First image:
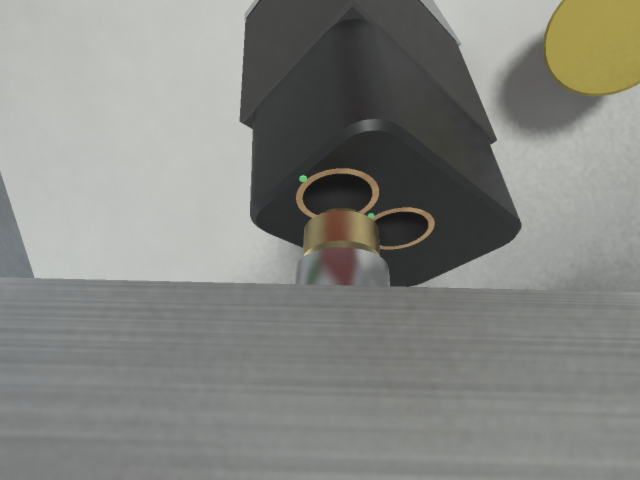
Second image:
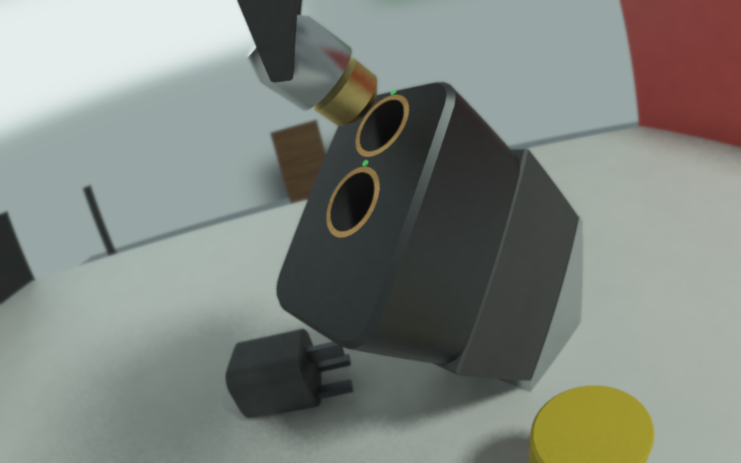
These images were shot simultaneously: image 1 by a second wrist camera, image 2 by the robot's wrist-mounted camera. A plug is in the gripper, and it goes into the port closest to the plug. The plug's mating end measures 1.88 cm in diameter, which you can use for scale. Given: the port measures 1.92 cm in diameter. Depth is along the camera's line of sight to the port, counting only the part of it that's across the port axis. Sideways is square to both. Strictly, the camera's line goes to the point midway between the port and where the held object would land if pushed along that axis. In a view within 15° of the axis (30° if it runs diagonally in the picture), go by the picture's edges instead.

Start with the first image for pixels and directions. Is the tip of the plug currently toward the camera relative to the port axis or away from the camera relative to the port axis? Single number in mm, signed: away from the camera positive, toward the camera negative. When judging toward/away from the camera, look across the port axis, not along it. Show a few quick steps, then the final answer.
The first image: tip at [341, 223], port at [337, 197]
The second image: tip at [361, 104], port at [381, 124]
Let g be the gap along the axis, d the offset away from the first image's camera, and s the offset to the right in the first image
s ≈ 0.2 mm
In the first image it looks 6.7 mm out along the axis: 0.78 g + 0.63 d = 6.7
In the second image it looks -1.6 mm across the axis (down is positive): 0.97 d + 0.24 s = -1.6
Solving: g = 10.0 mm, d = -1.7 mm
Final answer: -1.7
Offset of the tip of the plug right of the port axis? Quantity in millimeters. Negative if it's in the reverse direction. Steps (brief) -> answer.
Tip at [341, 223], port at [337, 197]
Gap along the axis ≈ 10.0 mm
Pushed straight in, it lands at [337, 193]
Its miss has a component of 0.6 px right
Scale that way ≈ 3.69 px/mm
Offset = 0.6 / 3.69 = 0.2 mm
Final answer: 0.2
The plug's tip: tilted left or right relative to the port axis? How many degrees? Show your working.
Tip at [341, 223]
10 mm back along its center line: [341, 257]
If it were straight, that would be at [344, 256]
The difference has a component of 3.6 px left
At about 4.1 px/mm, that's 3.6 / 4.1 = 0.9 mm
Its tail end leans asin(0.9 / 10) = 5° that way, so its tip points right
Final answer: right, 5°
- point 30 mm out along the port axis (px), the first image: [348, 296]
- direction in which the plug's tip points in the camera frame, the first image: [0.03, -0.85, 0.52]
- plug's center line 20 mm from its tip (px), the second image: [308, 65]
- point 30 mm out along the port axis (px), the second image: [305, 71]
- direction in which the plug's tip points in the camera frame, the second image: [0.72, 0.40, 0.56]
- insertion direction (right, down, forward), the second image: [0.70, 0.34, 0.63]
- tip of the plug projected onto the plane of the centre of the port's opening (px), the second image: [384, 121]
